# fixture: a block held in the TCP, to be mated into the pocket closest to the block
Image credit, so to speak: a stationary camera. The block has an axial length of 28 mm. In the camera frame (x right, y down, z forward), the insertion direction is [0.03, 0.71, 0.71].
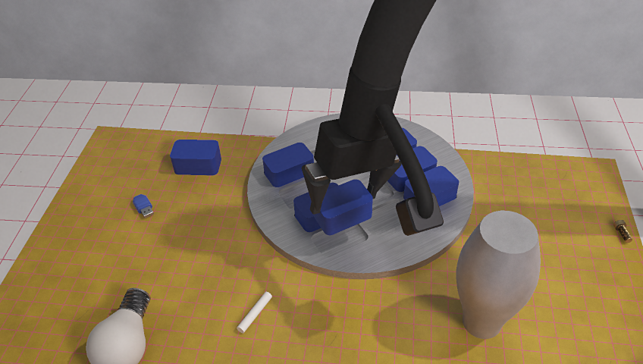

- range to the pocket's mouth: 67.6 cm

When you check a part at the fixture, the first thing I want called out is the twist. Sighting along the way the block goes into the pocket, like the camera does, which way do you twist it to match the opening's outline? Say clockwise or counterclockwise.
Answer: counterclockwise

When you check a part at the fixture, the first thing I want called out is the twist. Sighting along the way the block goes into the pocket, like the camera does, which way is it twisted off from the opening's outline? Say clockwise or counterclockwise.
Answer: clockwise
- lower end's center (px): (342, 215)
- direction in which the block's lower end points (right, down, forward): [0.04, 0.68, 0.73]
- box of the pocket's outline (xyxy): [308, 216, 370, 259]

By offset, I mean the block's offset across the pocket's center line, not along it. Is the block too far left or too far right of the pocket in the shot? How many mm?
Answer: Right, 4 mm
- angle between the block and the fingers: 11°
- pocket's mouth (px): (339, 237)
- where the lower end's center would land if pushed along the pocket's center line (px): (343, 236)
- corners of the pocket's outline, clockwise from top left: (308, 236), (353, 216), (370, 238), (325, 259)
